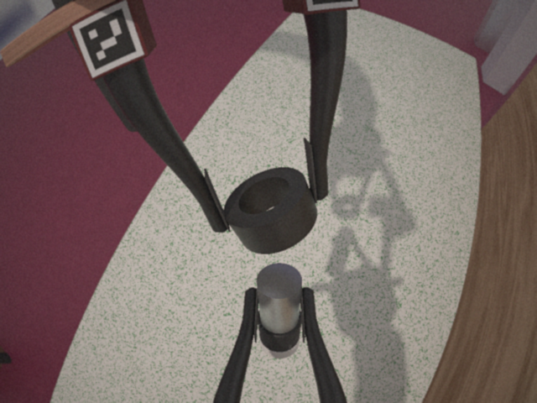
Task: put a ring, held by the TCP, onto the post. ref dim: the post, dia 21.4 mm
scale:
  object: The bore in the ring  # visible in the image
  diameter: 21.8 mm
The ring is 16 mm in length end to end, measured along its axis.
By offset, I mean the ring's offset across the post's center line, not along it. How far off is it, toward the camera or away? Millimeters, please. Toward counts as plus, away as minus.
-11.4 mm

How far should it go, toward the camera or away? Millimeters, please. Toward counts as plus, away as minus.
+11.4 mm

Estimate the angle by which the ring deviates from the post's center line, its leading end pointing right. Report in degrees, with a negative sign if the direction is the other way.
21

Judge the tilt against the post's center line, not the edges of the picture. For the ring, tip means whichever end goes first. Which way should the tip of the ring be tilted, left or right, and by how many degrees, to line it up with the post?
Left, 21 degrees

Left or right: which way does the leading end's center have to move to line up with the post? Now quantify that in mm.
right, 0.4 mm

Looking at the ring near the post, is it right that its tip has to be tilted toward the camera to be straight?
Yes

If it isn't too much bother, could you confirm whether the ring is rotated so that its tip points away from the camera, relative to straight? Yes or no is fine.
Yes

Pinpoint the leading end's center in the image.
(277,221)

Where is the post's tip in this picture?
(279,280)

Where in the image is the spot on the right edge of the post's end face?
(302,279)

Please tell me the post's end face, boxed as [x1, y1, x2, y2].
[256, 263, 302, 298]

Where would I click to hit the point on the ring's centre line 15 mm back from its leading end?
(264,195)

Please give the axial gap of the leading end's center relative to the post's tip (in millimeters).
26.1 mm

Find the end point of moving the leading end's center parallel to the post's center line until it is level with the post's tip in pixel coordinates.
(278,261)

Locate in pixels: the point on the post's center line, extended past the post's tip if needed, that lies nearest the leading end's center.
(279,240)
